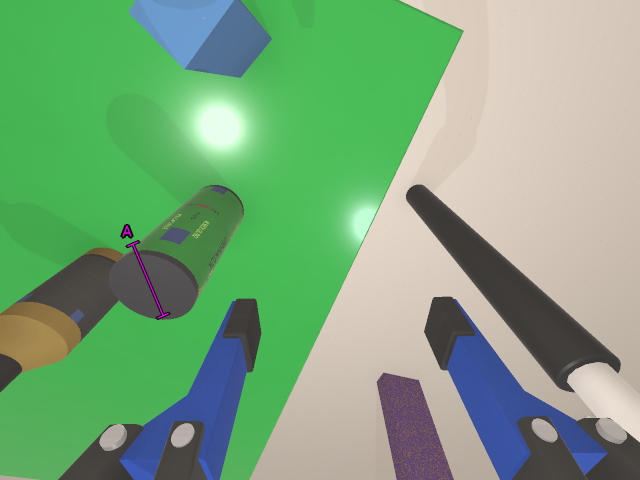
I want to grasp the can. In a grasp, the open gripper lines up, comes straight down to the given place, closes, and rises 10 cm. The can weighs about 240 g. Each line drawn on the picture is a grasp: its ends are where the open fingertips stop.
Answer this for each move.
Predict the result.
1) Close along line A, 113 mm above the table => A finger hits the can on the way in.
